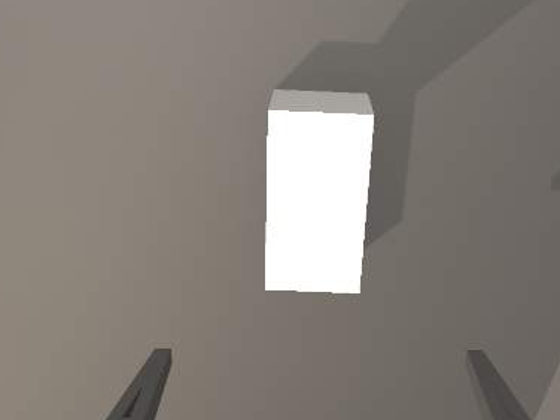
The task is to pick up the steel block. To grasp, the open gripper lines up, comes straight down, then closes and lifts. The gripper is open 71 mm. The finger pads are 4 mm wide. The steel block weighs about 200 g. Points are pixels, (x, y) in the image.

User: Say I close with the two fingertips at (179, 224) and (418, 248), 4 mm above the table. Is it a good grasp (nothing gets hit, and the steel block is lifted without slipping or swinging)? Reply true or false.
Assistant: true
